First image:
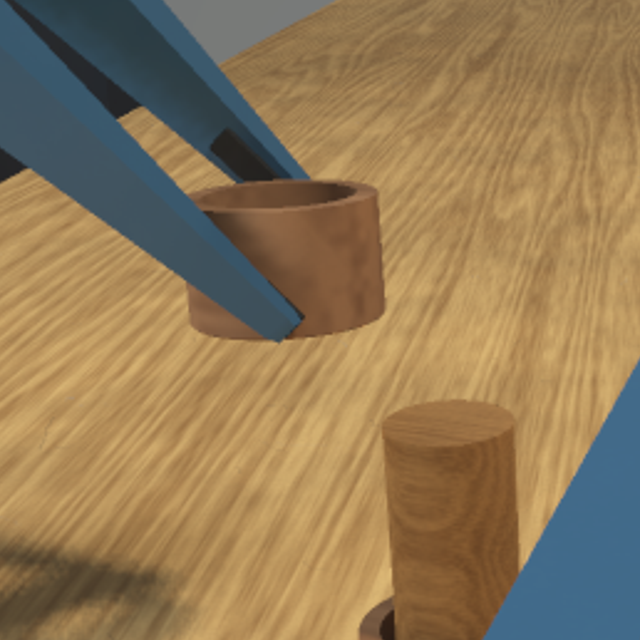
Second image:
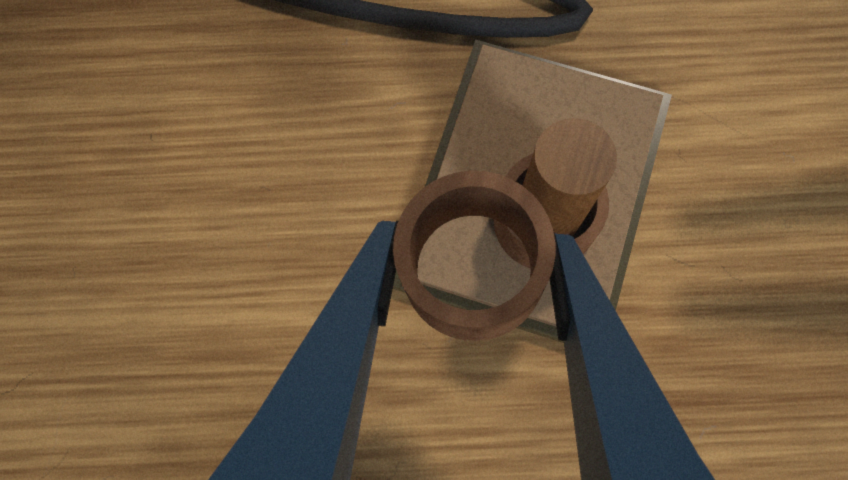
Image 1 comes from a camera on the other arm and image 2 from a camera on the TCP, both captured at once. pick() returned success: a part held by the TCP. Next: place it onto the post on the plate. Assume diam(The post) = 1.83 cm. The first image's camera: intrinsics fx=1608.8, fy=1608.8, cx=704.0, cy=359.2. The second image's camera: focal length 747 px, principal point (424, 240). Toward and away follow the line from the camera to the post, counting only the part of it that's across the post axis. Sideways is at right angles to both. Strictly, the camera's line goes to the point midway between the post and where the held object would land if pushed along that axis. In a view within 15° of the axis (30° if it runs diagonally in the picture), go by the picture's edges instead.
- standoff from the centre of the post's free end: 8.0 mm
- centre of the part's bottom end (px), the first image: (289, 316)
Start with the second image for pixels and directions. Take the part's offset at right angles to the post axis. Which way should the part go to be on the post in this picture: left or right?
right
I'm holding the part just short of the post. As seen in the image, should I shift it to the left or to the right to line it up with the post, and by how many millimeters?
To the right, 11.5 mm
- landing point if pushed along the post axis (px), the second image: (471, 278)
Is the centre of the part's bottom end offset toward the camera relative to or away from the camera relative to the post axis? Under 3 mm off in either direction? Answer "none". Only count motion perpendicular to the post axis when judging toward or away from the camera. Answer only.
toward
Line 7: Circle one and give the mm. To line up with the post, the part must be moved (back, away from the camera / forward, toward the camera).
Back, away from the camera, 34.8 mm
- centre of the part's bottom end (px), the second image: (473, 269)
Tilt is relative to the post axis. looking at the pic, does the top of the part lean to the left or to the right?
left
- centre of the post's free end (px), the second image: (575, 155)
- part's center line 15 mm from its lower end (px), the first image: (281, 219)
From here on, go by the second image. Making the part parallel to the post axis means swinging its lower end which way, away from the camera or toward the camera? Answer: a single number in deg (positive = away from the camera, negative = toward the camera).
-2
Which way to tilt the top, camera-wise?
Away from the camera.
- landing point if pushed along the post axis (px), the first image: (293, 366)
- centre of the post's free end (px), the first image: (448, 422)
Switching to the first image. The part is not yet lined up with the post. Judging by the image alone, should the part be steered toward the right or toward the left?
Toward the right
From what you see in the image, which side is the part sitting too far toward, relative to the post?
The left
